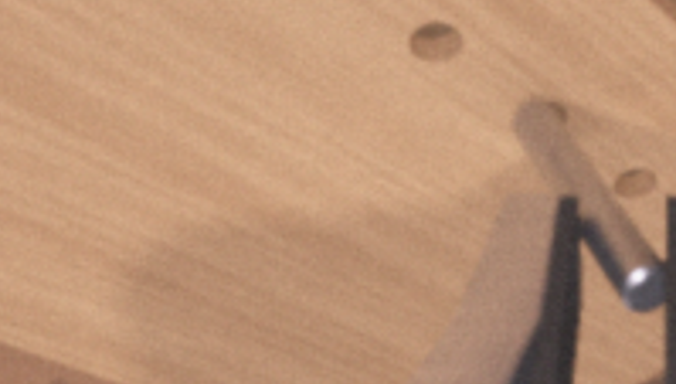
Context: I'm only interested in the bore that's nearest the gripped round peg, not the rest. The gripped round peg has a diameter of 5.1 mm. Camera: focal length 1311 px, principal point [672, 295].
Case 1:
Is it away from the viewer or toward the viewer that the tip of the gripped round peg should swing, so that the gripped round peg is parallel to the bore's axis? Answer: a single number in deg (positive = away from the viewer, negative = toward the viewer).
-15
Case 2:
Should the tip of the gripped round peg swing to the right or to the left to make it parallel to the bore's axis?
Right
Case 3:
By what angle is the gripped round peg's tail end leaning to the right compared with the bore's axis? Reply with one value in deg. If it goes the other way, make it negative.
+13
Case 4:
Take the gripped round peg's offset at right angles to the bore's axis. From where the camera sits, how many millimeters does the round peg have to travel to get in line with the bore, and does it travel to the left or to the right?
1.3 mm, to the right
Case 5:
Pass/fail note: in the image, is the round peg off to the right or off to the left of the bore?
Off to the left
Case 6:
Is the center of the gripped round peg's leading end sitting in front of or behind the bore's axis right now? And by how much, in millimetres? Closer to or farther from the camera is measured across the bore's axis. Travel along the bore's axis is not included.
In front, 3.0 mm
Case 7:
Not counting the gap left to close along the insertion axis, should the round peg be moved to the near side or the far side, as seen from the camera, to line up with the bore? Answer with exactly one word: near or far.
far
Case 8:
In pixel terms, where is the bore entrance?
[544, 118]
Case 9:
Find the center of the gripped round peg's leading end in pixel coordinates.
[532, 120]
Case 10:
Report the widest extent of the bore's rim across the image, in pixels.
49 px
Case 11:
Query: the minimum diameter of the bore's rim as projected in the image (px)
34 px
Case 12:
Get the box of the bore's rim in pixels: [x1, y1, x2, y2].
[519, 101, 568, 136]
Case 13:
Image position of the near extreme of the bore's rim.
[540, 101]
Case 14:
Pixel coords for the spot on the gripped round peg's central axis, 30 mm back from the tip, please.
[635, 270]
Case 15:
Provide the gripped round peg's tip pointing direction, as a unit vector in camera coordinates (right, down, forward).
[-0.39, -0.56, 0.73]
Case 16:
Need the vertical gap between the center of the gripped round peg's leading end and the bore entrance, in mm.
2.7 mm
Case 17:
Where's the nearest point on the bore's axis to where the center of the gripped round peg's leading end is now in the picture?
[547, 136]
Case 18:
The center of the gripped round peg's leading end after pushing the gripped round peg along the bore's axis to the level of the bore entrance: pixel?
[528, 102]
